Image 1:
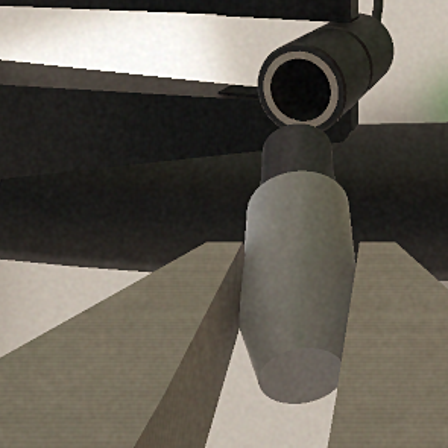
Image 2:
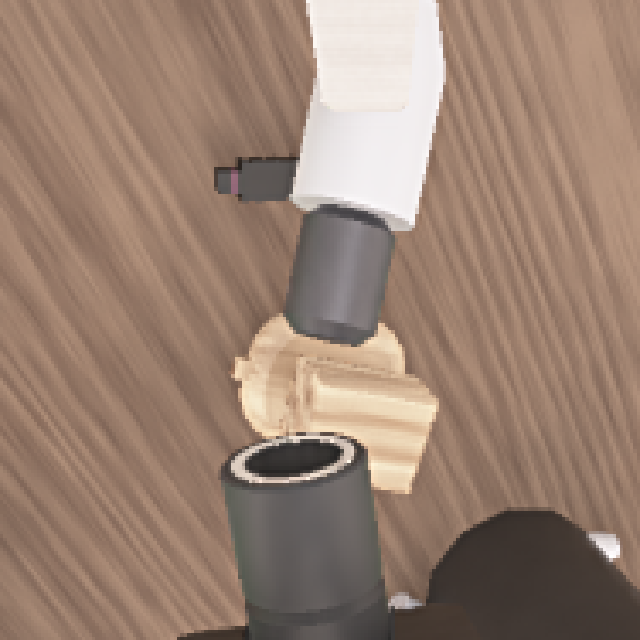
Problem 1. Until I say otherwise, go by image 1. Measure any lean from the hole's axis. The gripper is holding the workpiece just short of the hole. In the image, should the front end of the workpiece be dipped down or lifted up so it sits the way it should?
down
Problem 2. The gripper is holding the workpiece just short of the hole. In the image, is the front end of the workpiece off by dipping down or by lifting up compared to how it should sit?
up
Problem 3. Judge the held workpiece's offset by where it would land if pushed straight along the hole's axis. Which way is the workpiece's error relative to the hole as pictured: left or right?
Right
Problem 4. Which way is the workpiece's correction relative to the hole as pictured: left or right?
Left
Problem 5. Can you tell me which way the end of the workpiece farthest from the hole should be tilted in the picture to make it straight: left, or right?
Left
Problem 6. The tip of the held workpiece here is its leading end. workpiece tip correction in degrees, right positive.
21
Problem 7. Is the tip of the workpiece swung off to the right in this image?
No.
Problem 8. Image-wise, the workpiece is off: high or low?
Low
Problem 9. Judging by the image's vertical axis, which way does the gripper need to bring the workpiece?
Up
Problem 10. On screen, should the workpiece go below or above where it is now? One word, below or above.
above
